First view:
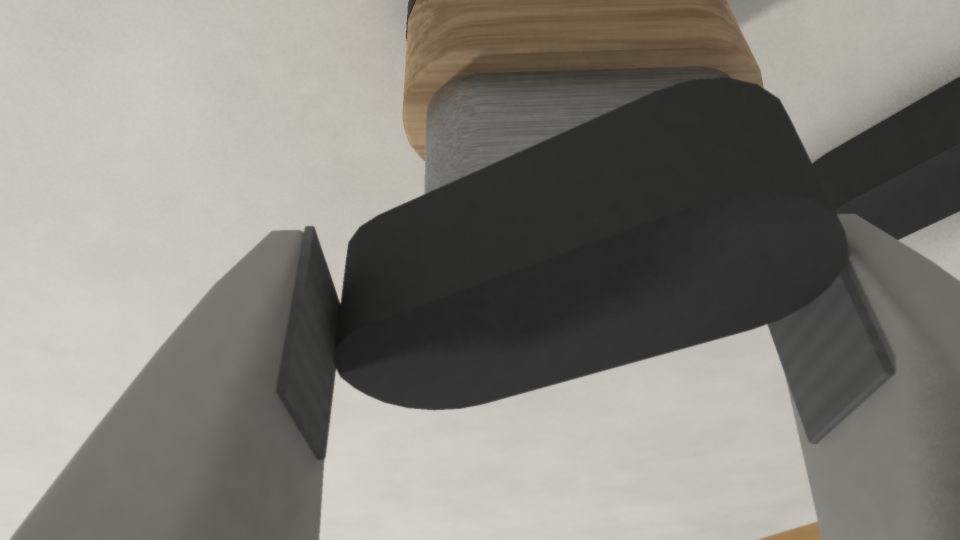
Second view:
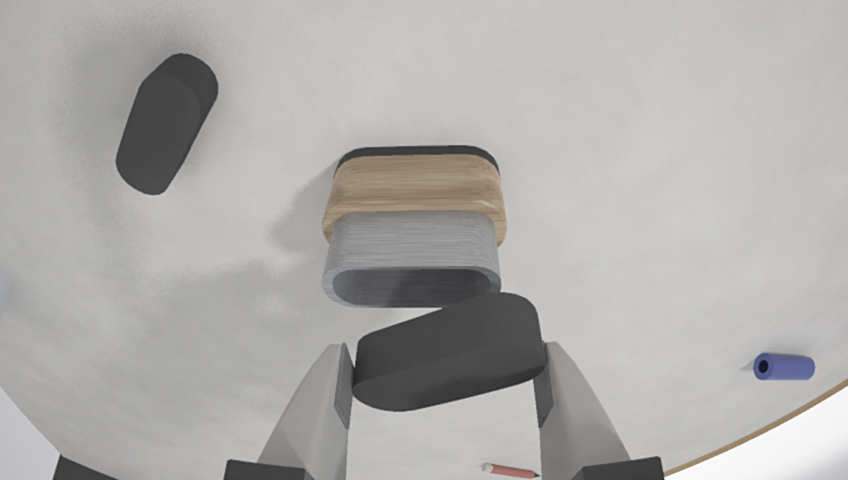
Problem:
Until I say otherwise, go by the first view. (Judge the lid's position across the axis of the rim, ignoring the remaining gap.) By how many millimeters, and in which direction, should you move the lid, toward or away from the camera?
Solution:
12 mm away from the camera
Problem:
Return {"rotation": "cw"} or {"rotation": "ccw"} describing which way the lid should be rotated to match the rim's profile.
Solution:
{"rotation": "cw"}
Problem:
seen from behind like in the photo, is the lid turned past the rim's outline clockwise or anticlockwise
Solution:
anticlockwise
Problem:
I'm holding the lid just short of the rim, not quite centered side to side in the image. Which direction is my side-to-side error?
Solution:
Leftward.
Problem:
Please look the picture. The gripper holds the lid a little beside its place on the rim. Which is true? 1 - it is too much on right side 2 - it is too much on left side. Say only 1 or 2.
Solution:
2
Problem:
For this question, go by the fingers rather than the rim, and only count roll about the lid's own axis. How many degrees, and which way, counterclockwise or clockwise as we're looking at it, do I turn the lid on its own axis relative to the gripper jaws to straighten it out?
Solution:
29.9 degrees clockwise
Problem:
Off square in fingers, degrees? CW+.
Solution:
-29.9°
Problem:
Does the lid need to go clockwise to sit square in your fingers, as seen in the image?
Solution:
Yes
